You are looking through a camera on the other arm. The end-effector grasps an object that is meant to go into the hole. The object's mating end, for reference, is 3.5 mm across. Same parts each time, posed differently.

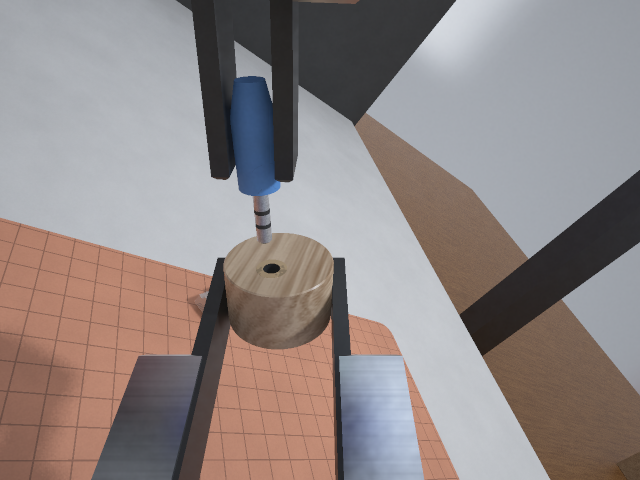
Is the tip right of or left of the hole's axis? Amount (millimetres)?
1.4 mm left

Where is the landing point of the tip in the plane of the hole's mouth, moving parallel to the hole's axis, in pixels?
[266, 268]

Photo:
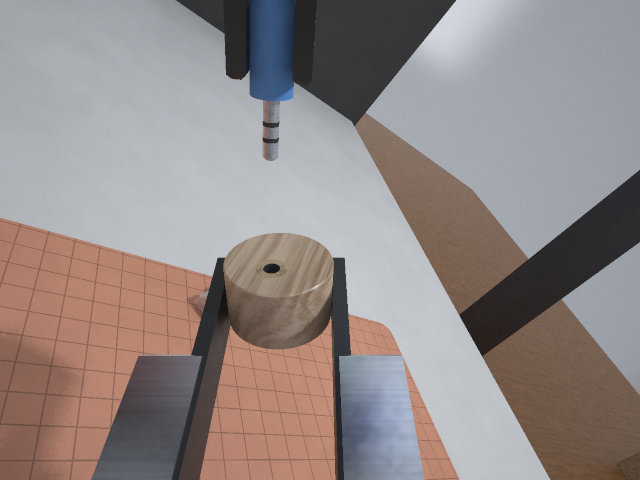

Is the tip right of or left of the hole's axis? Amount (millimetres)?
0.6 mm right

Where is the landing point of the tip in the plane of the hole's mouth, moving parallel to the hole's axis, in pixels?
[273, 252]
